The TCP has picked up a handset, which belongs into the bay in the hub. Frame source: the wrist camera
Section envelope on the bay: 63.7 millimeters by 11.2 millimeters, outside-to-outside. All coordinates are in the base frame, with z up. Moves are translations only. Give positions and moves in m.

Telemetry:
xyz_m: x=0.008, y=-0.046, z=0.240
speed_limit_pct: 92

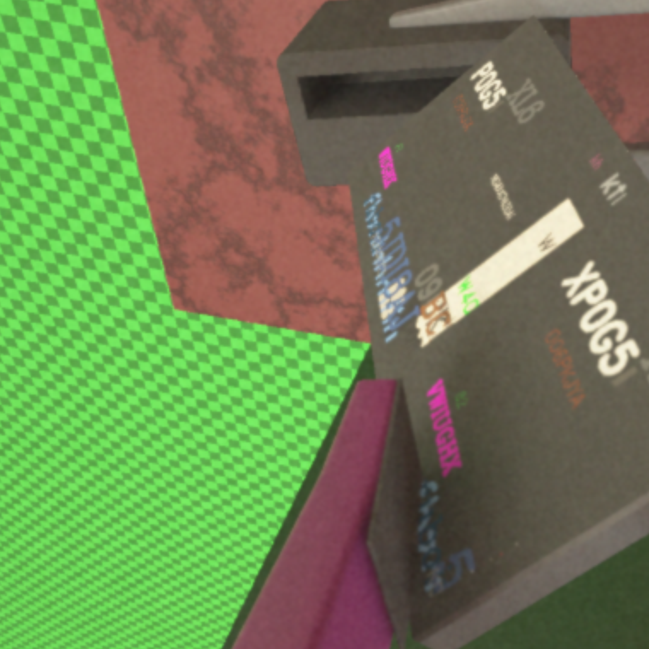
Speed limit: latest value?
92%
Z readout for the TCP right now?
0.240
